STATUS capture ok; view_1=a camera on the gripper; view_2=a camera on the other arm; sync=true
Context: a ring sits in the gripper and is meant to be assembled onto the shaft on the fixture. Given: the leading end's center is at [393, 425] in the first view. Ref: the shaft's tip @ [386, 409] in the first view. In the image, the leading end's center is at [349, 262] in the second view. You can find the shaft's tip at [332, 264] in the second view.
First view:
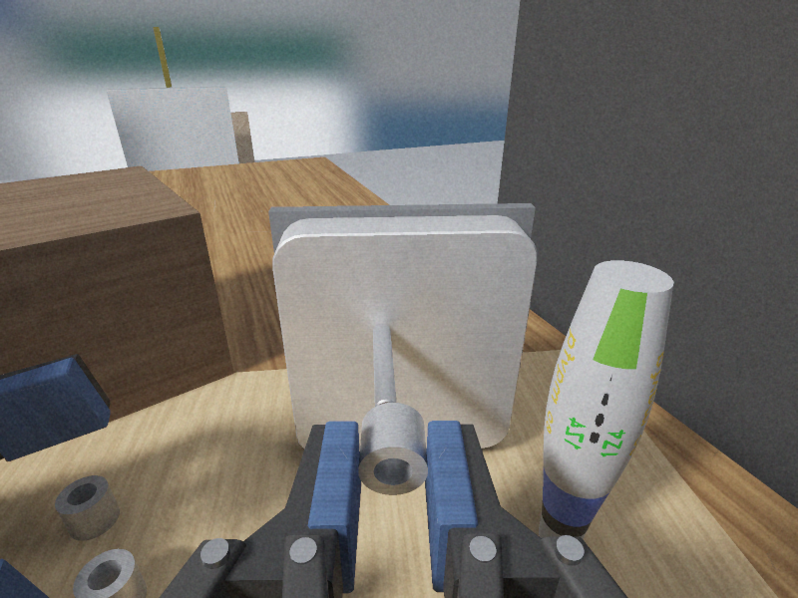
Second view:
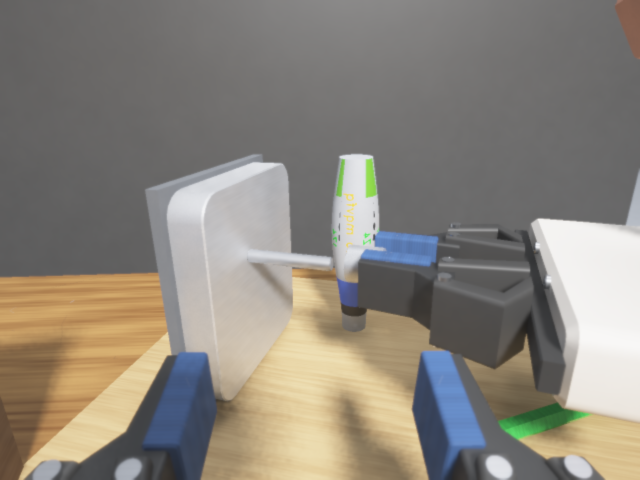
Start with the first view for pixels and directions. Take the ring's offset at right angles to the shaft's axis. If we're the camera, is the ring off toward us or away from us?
toward us
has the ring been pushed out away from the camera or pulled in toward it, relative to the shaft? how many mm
pulled in toward the camera, 0.9 mm
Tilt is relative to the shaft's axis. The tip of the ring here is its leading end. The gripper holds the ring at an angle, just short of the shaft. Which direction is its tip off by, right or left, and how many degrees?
Right, 3.0 degrees
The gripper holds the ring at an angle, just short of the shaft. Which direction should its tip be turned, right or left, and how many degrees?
Left, 3.0 degrees
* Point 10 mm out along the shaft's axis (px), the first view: [387, 435]
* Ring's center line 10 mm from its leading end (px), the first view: [393, 454]
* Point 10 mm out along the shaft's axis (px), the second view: [353, 266]
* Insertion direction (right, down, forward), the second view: [-0.95, -0.09, 0.29]
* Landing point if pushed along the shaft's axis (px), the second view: [332, 261]
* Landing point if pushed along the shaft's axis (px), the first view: [391, 406]
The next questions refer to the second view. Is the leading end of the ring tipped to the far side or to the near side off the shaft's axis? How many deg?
2.8° to the far side
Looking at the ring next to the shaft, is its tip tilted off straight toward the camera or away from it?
Its tip is tilted off away from the camera.
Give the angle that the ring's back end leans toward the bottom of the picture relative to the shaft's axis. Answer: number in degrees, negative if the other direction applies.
1.1
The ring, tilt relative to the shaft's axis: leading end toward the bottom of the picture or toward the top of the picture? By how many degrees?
1.1° up
